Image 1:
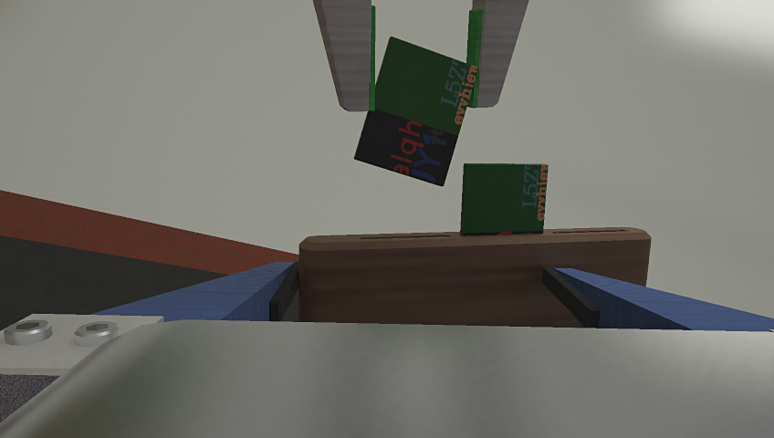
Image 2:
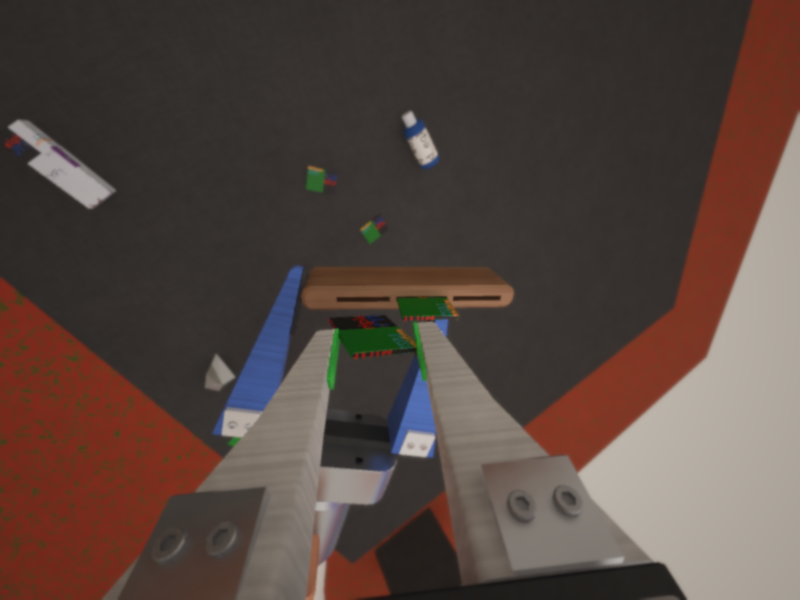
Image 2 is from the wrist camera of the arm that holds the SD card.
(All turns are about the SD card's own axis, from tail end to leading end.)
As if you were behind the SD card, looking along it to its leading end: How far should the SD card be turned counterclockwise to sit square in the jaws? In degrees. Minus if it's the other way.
11
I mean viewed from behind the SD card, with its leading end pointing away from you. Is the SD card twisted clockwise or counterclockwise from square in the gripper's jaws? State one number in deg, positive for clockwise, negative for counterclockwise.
11
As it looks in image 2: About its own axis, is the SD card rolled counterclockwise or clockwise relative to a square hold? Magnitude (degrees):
clockwise, 11 degrees
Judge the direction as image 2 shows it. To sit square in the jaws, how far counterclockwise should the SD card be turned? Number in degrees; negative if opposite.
11
